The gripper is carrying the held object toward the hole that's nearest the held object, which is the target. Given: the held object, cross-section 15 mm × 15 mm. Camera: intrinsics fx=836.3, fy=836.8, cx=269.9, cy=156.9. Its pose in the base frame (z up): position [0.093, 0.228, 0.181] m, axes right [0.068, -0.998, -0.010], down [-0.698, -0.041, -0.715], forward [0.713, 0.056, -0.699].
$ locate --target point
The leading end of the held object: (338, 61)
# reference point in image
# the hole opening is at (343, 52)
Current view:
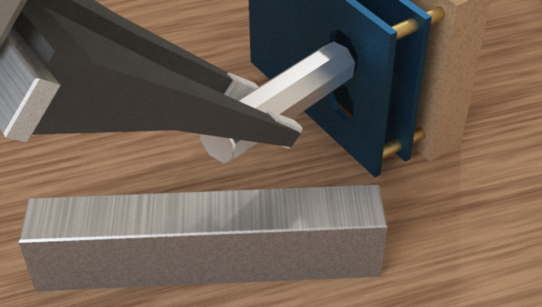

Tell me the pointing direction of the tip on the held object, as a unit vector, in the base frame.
[0.81, -0.57, -0.12]

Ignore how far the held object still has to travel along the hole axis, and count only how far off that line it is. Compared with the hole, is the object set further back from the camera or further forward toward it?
Further forward

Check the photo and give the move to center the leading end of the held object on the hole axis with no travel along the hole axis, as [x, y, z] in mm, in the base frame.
[3.0, 2.4, -0.4]

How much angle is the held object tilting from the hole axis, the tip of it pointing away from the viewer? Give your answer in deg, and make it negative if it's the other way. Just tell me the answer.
17

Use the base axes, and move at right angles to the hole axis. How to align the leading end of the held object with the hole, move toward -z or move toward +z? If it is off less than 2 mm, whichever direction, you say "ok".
ok

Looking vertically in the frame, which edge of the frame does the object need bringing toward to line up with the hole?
The top edge

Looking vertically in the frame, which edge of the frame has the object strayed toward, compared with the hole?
The bottom edge

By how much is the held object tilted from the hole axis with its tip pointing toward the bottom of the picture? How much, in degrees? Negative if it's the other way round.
-7
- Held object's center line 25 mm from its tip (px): (298, 87)
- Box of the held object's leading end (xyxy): [323, 43, 354, 78]
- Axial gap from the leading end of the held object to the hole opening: 5 mm
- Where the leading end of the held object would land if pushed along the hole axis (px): (349, 56)
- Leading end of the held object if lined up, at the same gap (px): (332, 57)
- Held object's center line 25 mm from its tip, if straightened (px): (283, 85)
